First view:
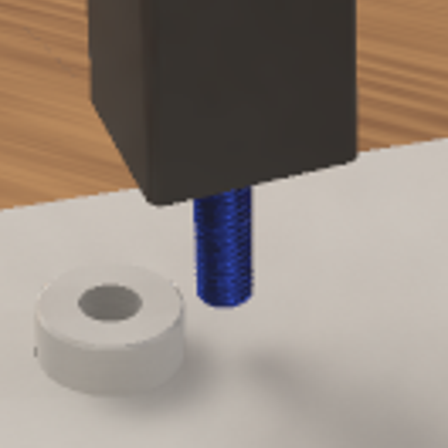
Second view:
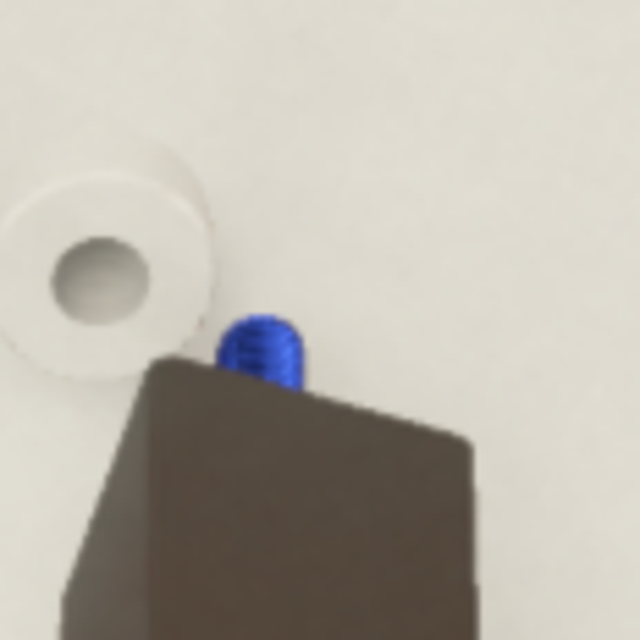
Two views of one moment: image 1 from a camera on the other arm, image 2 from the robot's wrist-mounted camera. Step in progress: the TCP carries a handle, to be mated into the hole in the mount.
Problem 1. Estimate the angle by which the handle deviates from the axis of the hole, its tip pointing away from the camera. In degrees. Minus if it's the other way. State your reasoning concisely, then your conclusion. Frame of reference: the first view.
Tip at [225, 291]
30 mm back along its center line: [218, 35]
If it were straight, that would be at [239, 25]
The difference has a component of 9.2 px closer to the camera
At about 5.14 px/mm, that's 9.2 / 5.14 = 1.8 mm
Its rear end leans asin(1.8 / 30) = 3° that way, so its tip points farther from the camera
Answer: +3

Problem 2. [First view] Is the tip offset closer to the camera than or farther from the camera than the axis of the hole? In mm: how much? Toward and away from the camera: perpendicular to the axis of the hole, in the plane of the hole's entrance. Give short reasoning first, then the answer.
The first view: tip at [225, 291], hole at [110, 303]
The second view: tip at [260, 350], hole at [100, 282]
Let g be the gap along the axis, d the offset away from the first view's camera, and s the offset to the right in the first view
s ≈ 11.6 mm
In the first view it looks 1.2 mm out along the axis: 0.81 g + 0.58 d - 0.02 s = 1.2
In the second view it looks 5.5 mm out along the axis: 0.51 g - 0.65 d + 0.57 s = 5.5
Solving: g = 0.3 mm, d = 2.0 mm
Answer: 2.0 mm farther

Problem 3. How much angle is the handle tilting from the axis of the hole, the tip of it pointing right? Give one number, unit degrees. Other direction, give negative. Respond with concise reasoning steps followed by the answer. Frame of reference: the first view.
Tip at [225, 291]
30 mm back along its center line: [218, 35]
If it were straight, that would be at [239, 25]
The difference has a component of 21.3 px left
At about 11.0 px/mm, that's 21.3 / 11.0 = 1.9 mm
Its rear end leans asin(1.9 / 30) = 4° that way, so its tip points right
Answer: +4
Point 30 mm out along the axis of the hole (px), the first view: [111, 36]
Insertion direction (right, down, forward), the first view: [0.01, 0.77, 0.64]
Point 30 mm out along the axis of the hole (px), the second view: [127, 555]
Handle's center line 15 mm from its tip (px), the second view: [261, 483]
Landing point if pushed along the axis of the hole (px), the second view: [260, 347]
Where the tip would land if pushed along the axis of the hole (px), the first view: [224, 294]
